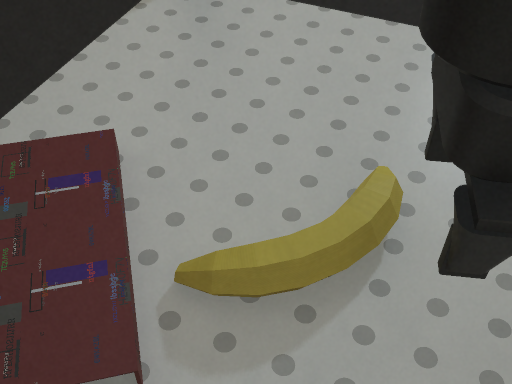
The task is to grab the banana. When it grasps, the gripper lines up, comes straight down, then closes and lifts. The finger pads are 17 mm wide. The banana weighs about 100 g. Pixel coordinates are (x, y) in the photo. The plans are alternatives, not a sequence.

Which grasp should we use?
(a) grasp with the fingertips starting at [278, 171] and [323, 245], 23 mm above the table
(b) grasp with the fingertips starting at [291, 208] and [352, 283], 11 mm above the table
(b)

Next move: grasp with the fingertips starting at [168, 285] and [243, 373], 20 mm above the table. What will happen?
The fingers miss it, and close on air.

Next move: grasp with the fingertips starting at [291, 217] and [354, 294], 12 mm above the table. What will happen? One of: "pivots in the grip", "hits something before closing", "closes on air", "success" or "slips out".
success
